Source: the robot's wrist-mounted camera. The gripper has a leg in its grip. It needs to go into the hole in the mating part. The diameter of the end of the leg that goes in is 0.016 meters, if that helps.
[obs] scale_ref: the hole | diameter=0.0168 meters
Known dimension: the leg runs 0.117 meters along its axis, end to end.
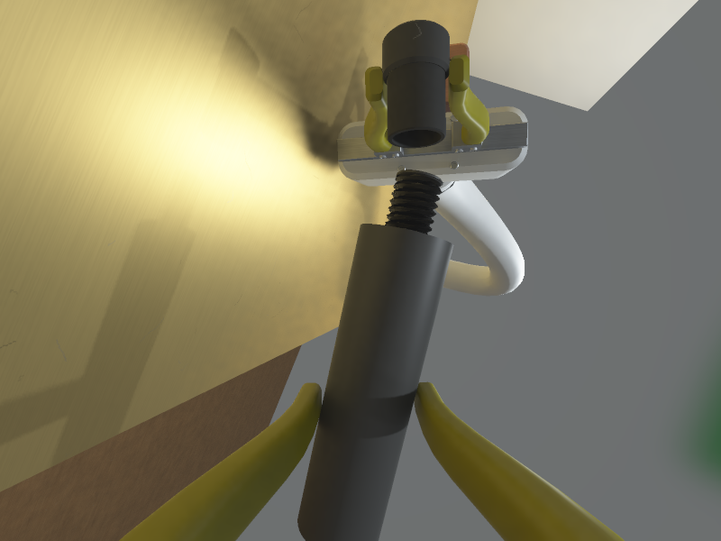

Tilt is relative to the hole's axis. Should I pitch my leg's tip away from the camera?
No.
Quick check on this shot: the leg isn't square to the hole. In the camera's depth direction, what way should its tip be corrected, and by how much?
Toward the camera, 3°
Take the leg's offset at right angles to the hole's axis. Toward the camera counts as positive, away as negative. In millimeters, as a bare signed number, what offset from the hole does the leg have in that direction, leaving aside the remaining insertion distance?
5.9
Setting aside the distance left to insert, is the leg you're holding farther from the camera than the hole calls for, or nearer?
Nearer
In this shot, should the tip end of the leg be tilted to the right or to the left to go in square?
It should be tilted to the left.
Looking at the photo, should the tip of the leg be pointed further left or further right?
It should be pointed further left.
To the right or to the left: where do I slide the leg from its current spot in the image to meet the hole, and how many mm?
To the left, 1.0 mm
